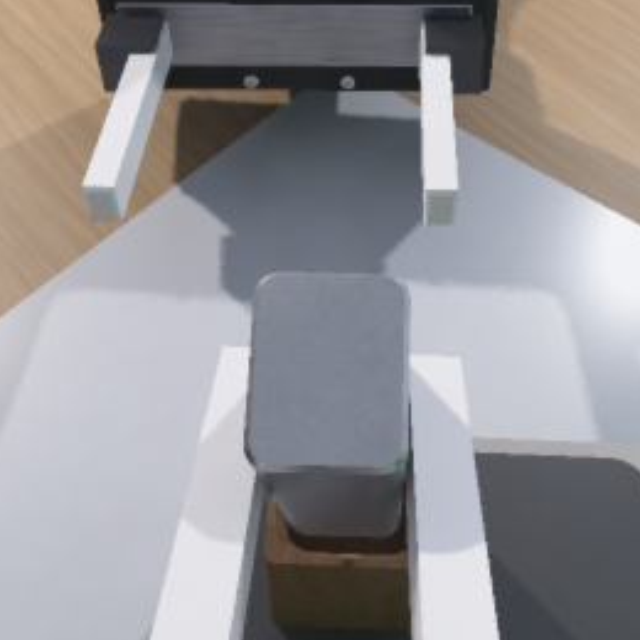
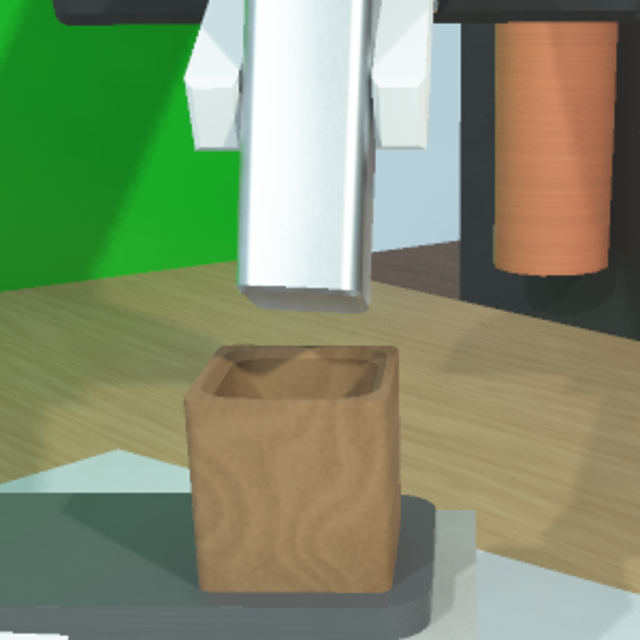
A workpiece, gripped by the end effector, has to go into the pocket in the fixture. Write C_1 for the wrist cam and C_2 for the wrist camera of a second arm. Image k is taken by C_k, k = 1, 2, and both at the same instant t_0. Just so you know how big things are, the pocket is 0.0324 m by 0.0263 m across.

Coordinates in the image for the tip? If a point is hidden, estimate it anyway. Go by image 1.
[346, 466]
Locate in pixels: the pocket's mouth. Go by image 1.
[352, 475]
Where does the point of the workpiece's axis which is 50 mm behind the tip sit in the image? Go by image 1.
[334, 399]
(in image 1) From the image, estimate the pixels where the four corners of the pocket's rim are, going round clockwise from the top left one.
[293, 405], [417, 410], [418, 553], [281, 547]
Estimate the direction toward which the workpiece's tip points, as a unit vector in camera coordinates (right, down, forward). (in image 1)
[0.03, 0.31, 0.95]
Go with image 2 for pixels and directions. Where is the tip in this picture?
[305, 302]
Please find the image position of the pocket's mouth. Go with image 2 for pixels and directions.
[297, 371]
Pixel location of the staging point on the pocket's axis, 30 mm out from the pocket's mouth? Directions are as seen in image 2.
[289, 188]
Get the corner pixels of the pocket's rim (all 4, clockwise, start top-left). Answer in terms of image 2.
[235, 349], [380, 349], [368, 396], [204, 395]
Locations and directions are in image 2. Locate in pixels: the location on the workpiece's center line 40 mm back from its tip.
[314, 58]
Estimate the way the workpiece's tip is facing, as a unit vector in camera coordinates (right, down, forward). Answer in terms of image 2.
[-0.05, 0.99, 0.12]
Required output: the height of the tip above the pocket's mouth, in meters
0.0108 m
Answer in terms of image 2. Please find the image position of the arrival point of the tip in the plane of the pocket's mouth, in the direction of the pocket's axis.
[307, 365]
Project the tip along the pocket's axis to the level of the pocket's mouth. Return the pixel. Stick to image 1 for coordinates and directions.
[345, 492]
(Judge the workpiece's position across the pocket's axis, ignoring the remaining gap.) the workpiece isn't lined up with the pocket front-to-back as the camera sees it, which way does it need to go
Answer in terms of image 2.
forward, toward the camera
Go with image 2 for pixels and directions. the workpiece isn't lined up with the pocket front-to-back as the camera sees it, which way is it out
back, away from the camera
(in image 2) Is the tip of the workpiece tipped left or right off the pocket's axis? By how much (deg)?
Left, 5°
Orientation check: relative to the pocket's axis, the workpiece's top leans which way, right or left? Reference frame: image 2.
Right
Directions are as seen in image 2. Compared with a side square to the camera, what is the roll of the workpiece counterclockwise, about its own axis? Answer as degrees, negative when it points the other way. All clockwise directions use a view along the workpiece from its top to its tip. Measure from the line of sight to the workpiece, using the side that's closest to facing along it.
-7
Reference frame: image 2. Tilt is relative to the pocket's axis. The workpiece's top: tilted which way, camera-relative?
Away from the camera.
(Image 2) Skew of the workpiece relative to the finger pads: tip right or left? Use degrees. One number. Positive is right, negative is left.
-3
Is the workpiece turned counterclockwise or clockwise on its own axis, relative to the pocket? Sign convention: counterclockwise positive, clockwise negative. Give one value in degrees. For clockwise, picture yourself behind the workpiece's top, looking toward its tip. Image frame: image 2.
0
